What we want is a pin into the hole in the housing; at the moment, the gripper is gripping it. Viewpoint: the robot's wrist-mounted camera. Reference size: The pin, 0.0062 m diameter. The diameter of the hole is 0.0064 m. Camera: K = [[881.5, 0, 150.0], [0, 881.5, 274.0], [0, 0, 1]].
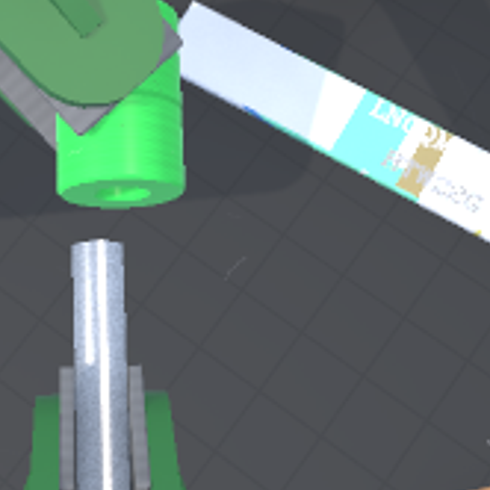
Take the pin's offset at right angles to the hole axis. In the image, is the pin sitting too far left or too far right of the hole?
Left

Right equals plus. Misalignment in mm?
-3.2 mm
